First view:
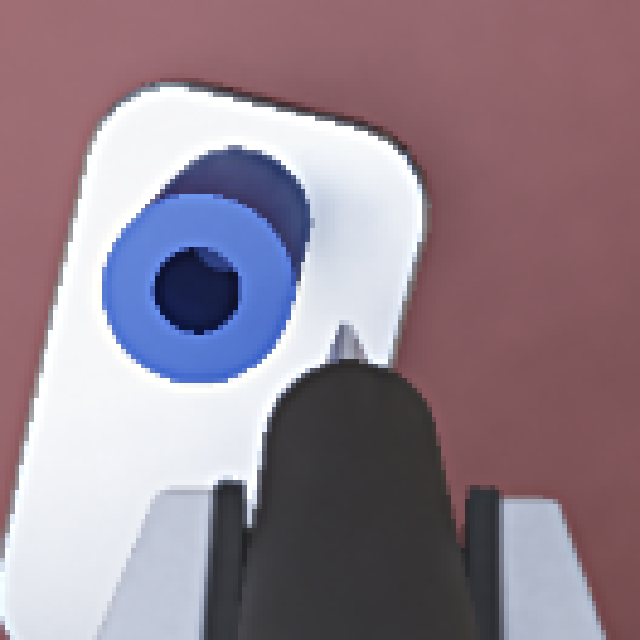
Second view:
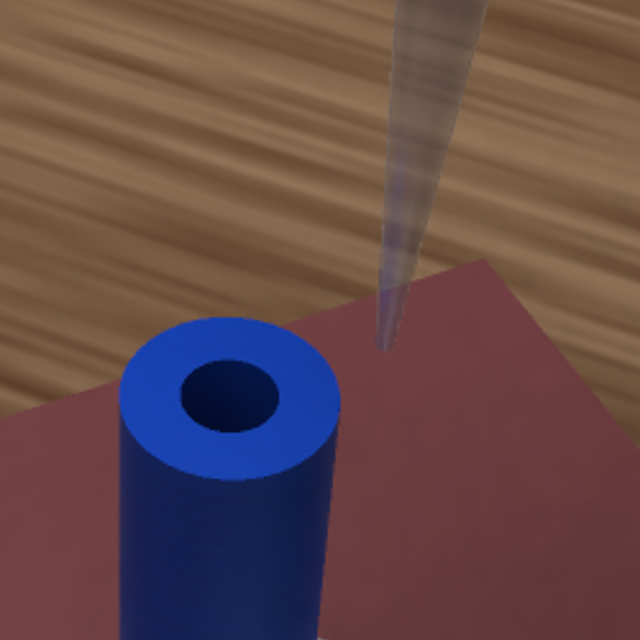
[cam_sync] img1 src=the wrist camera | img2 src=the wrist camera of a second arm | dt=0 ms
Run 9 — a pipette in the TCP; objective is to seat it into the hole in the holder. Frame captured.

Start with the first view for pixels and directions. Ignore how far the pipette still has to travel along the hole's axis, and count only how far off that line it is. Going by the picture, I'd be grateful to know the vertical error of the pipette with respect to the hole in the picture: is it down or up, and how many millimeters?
Down, 3 mm

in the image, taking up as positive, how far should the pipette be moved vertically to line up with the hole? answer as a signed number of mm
+3 mm

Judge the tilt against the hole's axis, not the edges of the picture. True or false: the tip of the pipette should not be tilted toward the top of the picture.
True

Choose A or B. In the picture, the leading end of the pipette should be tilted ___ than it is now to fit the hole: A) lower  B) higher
A

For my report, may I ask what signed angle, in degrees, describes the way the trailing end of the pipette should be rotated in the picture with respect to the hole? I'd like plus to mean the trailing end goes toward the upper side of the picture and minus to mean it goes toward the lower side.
+2°

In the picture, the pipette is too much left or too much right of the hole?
Too much right

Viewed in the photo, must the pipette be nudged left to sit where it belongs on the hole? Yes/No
Yes
